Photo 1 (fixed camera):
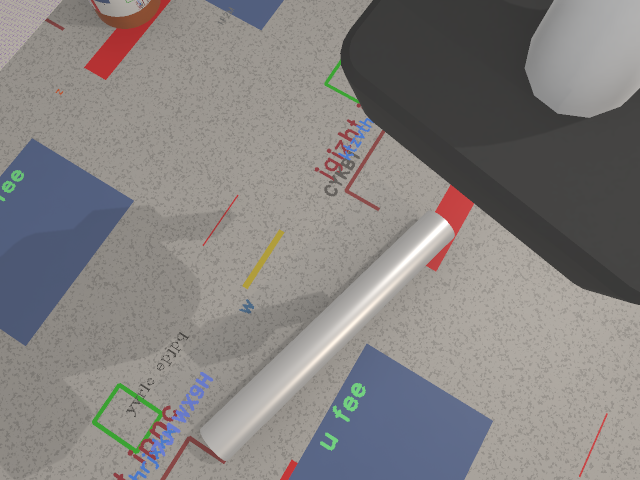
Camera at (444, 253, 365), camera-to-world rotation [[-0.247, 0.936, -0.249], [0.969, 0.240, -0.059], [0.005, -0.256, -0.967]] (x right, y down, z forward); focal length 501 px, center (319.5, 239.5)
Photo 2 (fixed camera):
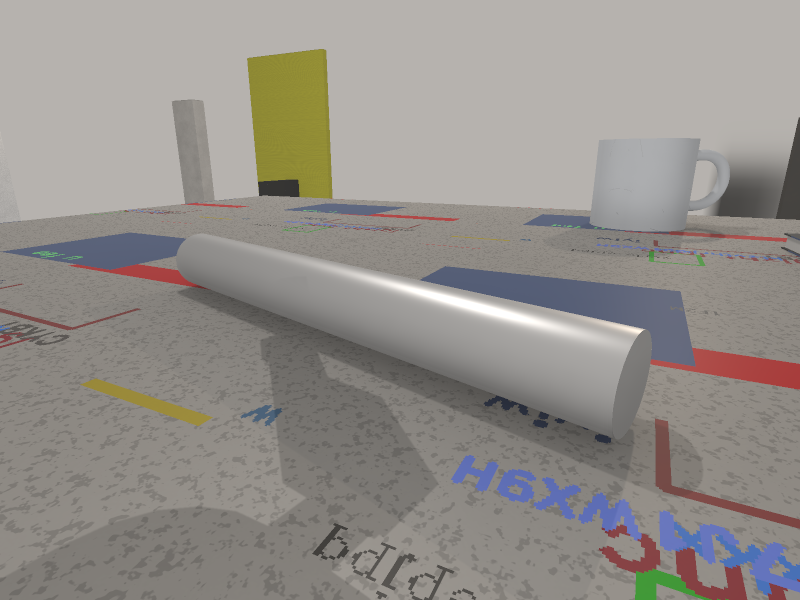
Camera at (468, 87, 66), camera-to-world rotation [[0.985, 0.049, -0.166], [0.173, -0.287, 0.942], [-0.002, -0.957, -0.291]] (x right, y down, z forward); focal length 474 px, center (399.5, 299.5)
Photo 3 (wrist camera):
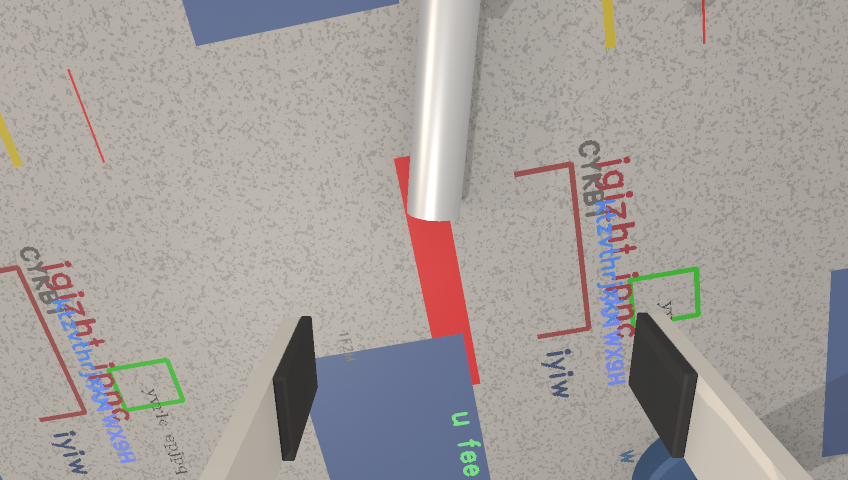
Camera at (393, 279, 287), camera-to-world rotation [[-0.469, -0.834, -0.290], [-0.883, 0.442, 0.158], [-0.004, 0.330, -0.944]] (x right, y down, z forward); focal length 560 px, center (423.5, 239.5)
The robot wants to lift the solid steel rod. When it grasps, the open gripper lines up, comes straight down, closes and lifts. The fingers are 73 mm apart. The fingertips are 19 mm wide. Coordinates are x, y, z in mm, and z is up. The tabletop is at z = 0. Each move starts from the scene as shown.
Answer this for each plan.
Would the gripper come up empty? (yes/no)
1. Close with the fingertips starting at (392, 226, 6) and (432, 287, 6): no
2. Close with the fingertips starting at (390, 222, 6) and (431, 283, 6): no
